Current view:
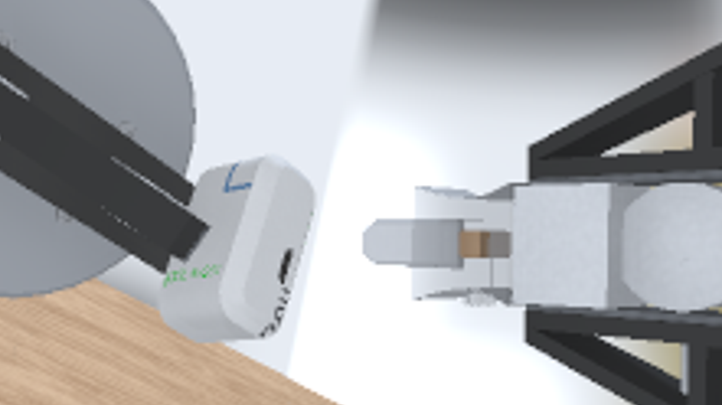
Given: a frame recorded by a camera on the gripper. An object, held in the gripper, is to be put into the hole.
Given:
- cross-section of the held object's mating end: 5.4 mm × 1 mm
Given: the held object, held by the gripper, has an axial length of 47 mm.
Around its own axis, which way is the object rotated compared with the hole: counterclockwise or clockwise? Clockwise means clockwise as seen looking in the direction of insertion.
counterclockwise
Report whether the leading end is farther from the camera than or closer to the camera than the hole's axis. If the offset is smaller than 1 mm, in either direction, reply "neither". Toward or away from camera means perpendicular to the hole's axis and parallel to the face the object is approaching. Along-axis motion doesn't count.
closer
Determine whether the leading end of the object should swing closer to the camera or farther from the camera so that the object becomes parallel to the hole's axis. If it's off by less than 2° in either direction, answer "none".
closer
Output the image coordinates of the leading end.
[364, 242]
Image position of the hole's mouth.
[285, 265]
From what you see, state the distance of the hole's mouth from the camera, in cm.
15.7 cm
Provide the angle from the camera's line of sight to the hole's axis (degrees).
47°
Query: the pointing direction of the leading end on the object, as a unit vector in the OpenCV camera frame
[-0.74, -0.03, 0.68]
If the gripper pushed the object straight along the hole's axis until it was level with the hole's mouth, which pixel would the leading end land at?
[183, 269]
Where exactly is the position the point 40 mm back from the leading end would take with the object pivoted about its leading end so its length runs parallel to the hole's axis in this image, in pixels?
[696, 191]
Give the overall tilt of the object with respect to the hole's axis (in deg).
9°
